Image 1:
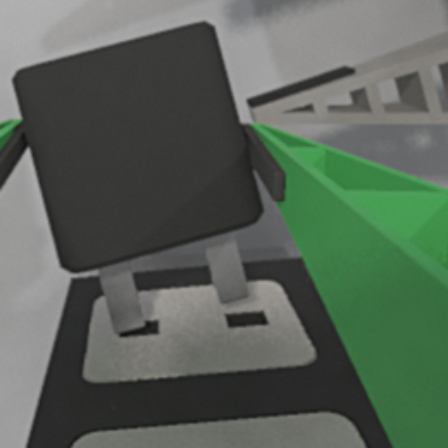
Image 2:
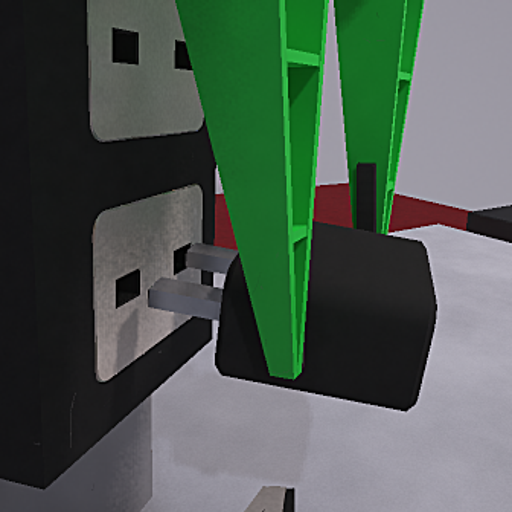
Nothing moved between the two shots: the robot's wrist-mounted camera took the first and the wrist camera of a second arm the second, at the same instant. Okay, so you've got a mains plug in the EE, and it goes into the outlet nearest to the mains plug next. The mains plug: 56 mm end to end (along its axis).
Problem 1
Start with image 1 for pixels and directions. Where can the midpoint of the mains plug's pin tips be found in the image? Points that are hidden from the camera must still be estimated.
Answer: (182, 313)
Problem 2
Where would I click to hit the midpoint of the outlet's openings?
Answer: (192, 323)
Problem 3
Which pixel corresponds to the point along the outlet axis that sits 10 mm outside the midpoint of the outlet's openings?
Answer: (188, 276)
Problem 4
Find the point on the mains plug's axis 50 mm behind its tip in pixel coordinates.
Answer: (119, 76)
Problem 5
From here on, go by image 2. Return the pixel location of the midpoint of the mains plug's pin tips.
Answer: (172, 271)
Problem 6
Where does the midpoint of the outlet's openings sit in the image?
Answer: (157, 272)
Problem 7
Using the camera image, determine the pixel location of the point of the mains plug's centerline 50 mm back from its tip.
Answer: (393, 313)
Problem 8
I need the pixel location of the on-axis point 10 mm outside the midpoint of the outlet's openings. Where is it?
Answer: (199, 278)
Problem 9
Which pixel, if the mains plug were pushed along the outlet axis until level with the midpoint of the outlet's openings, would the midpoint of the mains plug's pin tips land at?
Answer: (162, 269)
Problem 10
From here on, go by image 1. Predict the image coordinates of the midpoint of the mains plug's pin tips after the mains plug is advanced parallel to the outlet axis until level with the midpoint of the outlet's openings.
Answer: (183, 324)
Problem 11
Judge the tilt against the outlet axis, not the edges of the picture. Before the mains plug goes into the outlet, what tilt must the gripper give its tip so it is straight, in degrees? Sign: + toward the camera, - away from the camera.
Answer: -6°
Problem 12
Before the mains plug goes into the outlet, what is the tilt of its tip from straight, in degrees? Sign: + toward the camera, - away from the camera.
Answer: +6°
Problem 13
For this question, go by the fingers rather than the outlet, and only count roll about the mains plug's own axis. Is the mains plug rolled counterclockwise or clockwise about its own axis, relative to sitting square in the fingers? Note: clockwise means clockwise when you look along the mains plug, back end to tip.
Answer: Counterclockwise
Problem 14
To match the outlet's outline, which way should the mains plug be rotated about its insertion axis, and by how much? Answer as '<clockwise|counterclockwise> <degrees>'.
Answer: clockwise 4
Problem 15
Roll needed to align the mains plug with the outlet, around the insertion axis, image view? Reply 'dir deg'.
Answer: cw 4
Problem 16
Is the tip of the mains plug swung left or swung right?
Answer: It's swung right.
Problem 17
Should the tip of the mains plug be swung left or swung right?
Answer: It should be swung left.
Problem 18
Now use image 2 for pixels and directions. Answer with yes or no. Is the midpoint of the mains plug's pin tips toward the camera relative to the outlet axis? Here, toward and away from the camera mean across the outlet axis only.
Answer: No
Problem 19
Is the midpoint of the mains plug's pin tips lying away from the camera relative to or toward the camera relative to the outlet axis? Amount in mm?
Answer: Away, 2 mm
